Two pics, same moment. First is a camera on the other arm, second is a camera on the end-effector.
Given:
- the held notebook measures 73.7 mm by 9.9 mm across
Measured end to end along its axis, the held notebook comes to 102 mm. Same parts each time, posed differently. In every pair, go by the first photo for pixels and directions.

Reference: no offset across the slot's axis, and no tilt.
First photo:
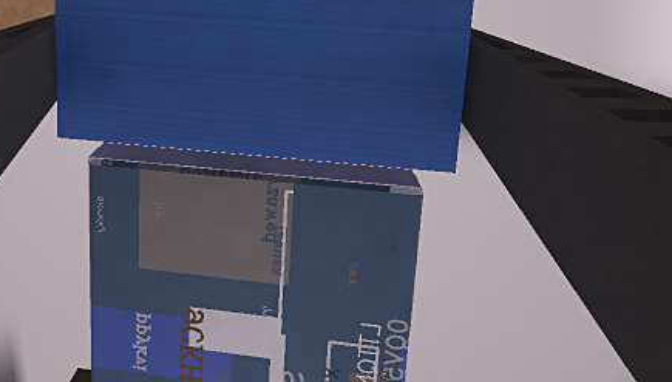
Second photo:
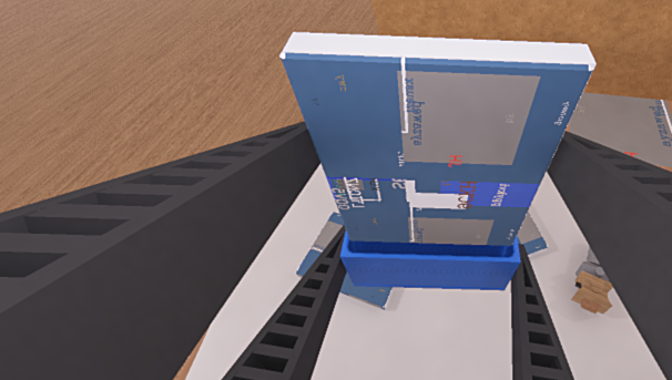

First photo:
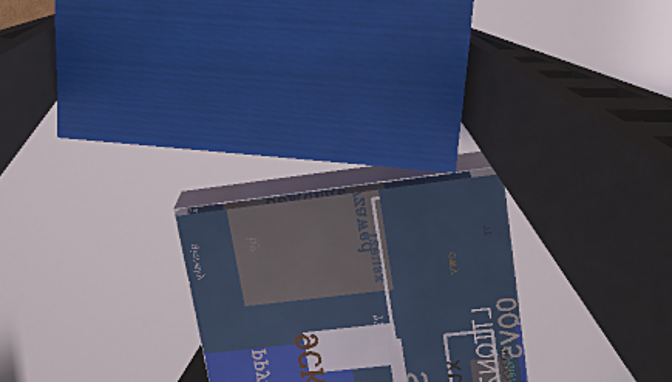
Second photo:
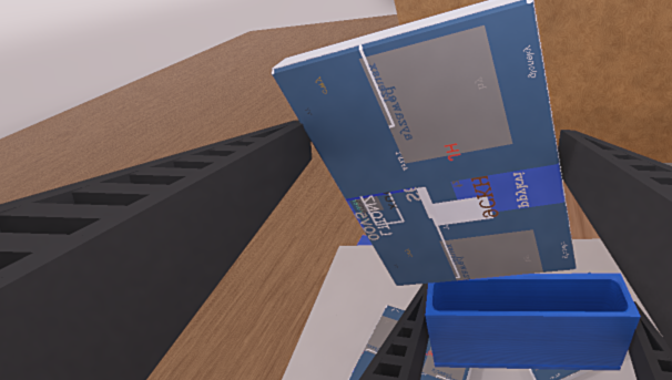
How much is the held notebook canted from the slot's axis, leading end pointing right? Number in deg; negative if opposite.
-12
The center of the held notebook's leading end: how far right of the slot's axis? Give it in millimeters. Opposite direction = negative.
18
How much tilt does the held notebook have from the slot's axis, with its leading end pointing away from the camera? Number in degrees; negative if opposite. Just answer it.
0
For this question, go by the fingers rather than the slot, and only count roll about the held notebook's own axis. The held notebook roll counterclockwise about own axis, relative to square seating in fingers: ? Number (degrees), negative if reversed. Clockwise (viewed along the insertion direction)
-6
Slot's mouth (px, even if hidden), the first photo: (253,136)
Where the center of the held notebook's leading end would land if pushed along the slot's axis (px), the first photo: (334,136)

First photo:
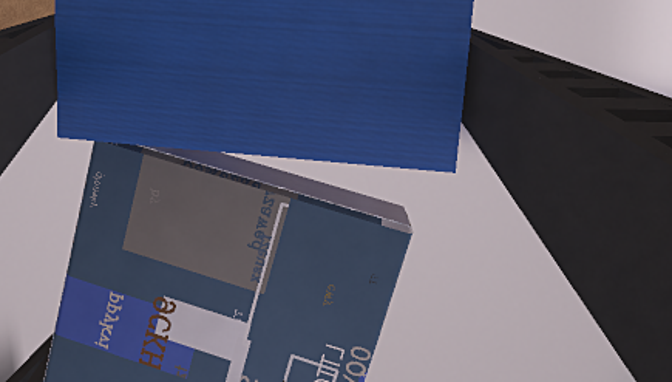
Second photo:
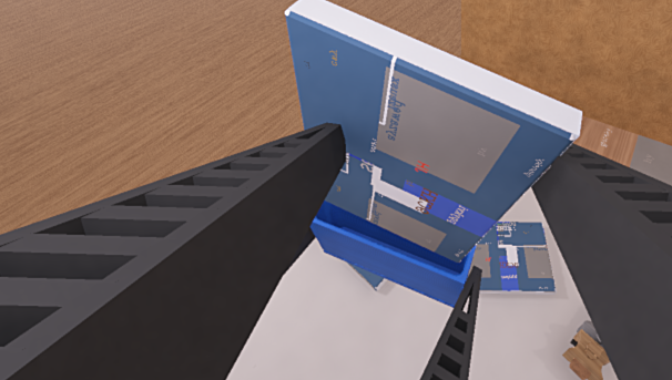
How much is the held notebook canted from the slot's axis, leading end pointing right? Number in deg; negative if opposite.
12
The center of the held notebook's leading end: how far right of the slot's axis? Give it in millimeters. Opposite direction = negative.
0
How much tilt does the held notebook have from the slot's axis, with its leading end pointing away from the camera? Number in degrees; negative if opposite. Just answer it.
0
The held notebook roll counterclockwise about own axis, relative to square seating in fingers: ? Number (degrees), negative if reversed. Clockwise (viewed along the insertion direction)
-20
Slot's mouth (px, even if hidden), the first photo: (253,136)
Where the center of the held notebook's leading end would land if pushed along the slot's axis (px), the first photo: (254,133)

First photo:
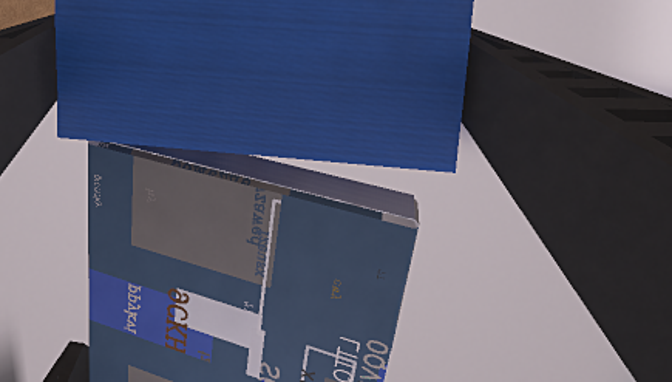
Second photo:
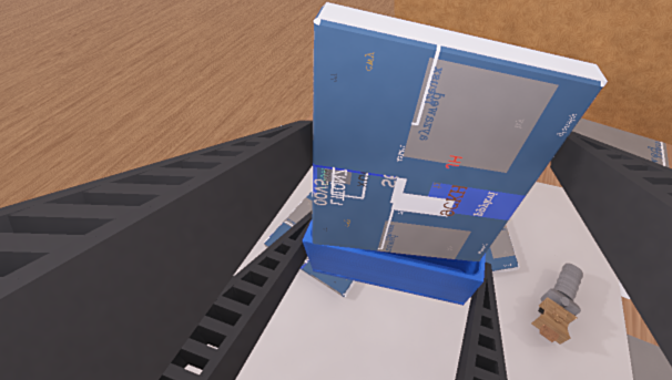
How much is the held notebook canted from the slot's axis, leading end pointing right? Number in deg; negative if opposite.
3
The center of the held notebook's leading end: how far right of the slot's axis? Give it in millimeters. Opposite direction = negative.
-2
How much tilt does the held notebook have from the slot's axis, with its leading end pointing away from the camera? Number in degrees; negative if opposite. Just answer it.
-8
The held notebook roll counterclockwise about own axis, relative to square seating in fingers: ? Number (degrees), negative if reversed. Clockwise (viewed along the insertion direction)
2
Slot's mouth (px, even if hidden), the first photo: (253,136)
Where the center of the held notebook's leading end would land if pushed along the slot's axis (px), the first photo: (246,141)

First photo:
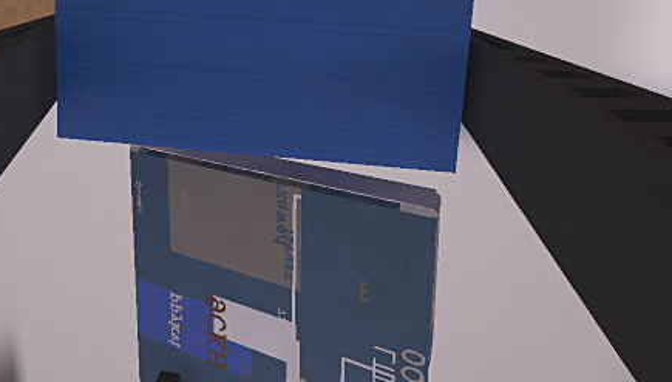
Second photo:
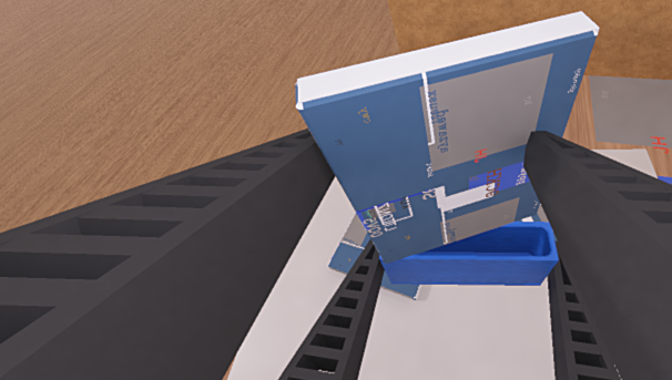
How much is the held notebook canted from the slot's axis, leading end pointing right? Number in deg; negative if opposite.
-2
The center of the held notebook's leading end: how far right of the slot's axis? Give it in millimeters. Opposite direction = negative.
4
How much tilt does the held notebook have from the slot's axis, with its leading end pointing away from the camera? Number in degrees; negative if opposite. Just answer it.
0
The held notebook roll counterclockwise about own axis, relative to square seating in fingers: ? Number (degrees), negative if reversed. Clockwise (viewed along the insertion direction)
18
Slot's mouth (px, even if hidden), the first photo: (253,136)
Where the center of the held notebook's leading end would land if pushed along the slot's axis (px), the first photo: (270,134)

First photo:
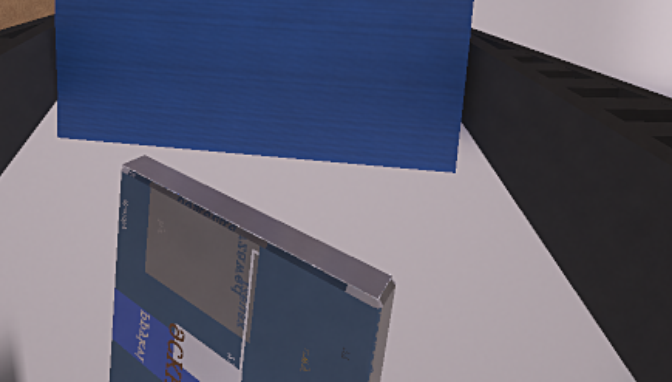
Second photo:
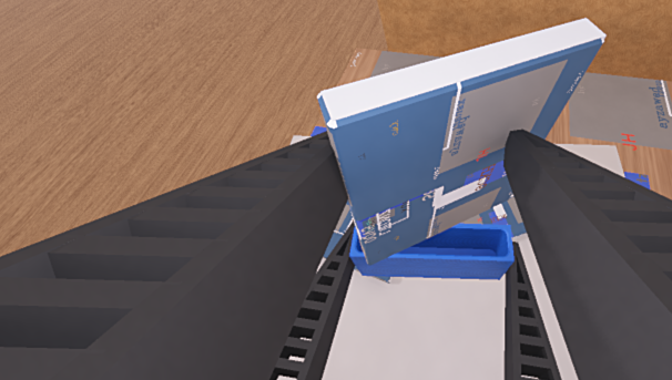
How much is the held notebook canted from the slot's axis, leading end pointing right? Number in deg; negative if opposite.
3
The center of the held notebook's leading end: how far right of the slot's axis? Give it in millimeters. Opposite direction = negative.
-3
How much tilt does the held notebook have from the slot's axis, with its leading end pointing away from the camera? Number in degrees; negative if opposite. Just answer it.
-1
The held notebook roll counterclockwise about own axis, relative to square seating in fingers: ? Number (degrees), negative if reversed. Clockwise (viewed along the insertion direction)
28
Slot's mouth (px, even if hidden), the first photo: (253,136)
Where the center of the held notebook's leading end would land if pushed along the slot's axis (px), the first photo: (242,131)
